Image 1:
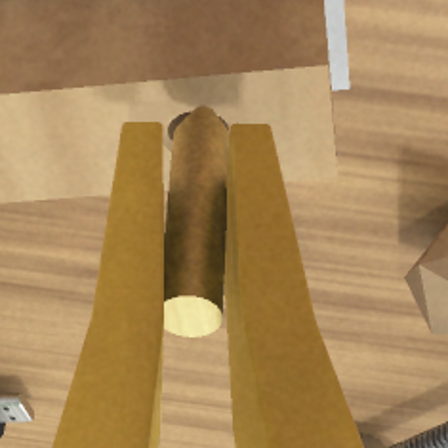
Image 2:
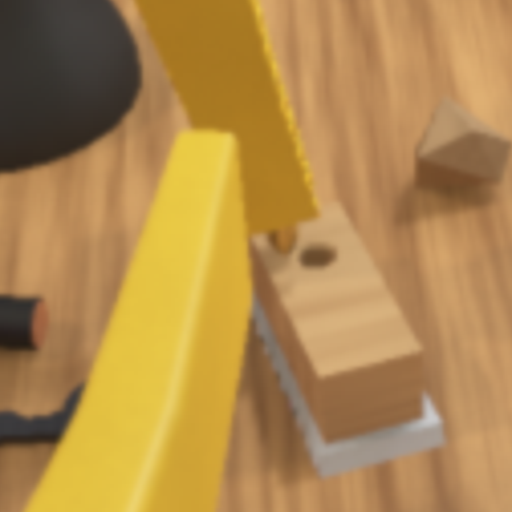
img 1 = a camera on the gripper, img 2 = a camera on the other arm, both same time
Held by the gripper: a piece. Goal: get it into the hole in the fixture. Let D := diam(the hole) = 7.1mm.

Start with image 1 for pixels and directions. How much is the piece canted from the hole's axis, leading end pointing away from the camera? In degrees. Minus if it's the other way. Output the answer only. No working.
5.4

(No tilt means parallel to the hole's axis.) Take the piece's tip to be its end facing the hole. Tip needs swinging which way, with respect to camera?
Toward the camera.

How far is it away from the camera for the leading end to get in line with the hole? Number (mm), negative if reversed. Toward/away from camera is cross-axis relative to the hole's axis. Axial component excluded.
5

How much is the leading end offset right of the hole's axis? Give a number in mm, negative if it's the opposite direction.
1

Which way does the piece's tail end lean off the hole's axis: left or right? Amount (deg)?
Left, 1.9 degrees

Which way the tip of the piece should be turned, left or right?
It should be turned to the left.
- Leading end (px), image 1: (203, 114)
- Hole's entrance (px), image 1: (198, 136)
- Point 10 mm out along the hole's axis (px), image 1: (196, 205)
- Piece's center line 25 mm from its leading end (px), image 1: (191, 290)
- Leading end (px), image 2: (286, 251)
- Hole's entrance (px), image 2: (315, 255)
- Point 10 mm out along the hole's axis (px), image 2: (311, 212)
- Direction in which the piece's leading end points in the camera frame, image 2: [0.10, 0.77, 0.63]
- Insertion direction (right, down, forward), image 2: [0.01, 0.81, 0.59]
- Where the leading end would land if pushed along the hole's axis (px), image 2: (286, 257)
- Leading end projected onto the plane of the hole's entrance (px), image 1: (203, 104)
